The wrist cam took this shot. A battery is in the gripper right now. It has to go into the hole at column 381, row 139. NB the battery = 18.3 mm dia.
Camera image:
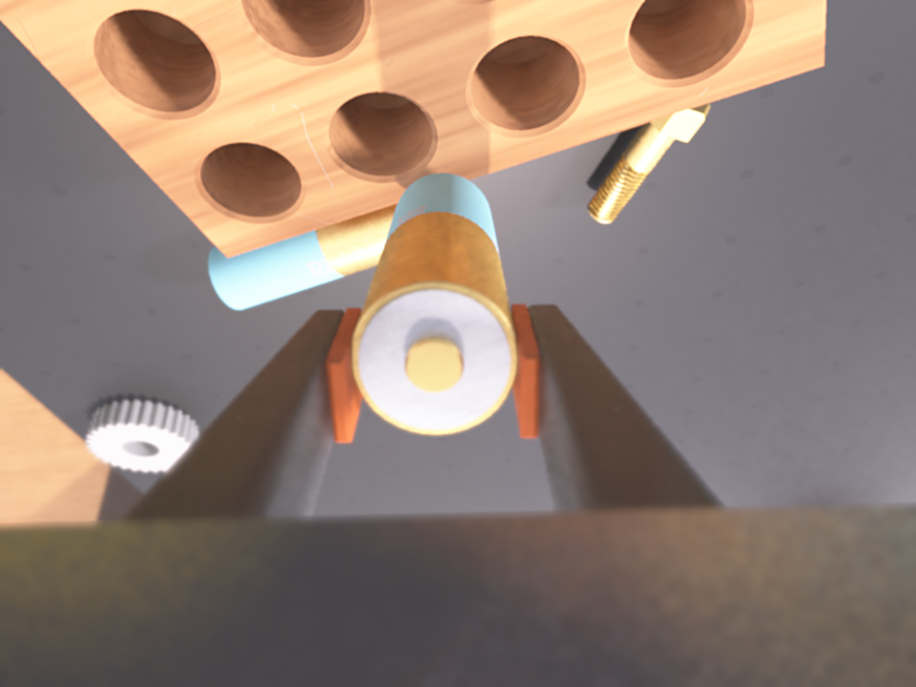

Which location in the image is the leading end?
(442, 221)
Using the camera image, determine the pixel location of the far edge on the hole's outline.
(383, 179)
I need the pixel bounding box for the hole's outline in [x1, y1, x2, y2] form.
[328, 95, 432, 179]
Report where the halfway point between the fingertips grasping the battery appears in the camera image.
(437, 342)
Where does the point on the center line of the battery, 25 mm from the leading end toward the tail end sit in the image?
(440, 258)
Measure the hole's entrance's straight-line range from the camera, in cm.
14.0 cm
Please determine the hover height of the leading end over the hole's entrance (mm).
8.0 mm
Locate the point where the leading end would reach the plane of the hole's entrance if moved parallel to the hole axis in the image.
(441, 192)
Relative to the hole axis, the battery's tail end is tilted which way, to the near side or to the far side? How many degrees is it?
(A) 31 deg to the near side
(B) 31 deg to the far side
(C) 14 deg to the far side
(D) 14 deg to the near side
A
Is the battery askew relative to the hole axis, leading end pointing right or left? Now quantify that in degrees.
Right, 3 deg
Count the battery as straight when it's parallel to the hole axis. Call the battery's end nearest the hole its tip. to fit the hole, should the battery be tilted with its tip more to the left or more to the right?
left
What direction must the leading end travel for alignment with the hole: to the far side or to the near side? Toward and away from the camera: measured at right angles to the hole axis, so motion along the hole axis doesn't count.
Near side
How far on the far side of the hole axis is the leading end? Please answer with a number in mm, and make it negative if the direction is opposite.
12.7
